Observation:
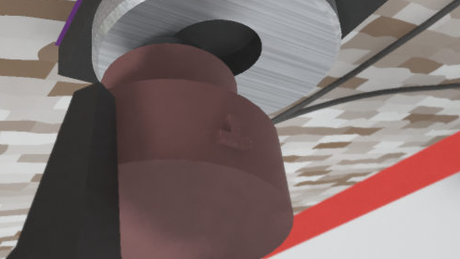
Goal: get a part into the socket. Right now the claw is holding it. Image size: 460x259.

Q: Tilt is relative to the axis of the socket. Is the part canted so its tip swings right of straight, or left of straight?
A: Right

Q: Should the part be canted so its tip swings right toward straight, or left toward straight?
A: Left

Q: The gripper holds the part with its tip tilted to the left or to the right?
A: The tip is tilted to the right.

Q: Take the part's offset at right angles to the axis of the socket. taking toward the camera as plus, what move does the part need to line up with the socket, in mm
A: +2 mm

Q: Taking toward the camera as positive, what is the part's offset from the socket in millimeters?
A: -2 mm

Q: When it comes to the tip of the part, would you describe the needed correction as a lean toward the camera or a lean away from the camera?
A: Toward

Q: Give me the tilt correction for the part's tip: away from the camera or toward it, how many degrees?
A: Toward the camera, 9°

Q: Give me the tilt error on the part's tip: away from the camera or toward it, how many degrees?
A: Away from the camera, 9°

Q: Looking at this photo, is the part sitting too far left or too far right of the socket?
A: It's sitting too far left.

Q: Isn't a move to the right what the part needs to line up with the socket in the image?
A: Yes
